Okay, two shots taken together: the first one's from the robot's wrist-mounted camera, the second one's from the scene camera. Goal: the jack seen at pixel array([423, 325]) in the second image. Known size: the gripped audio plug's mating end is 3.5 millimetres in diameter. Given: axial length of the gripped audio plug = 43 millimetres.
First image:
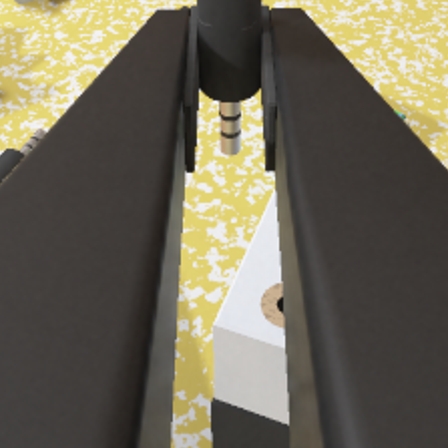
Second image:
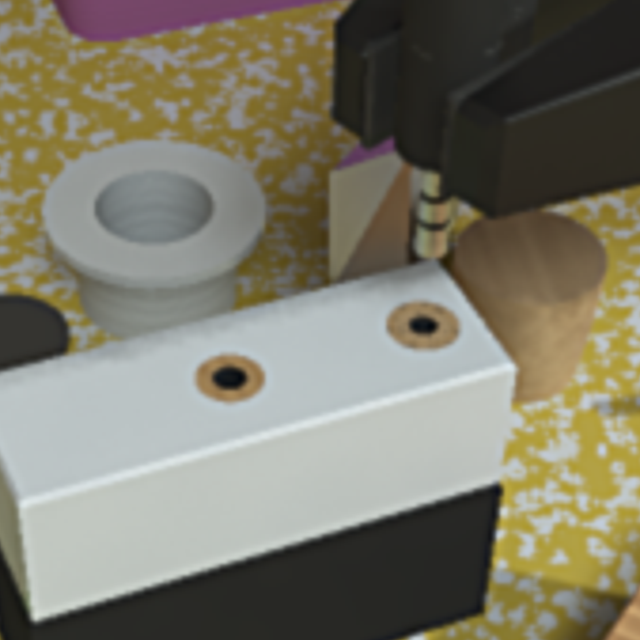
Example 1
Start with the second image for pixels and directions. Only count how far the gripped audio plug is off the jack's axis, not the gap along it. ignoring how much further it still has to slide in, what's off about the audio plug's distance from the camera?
it's too close
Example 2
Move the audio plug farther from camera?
Yes
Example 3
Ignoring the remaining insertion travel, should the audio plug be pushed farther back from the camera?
Yes.
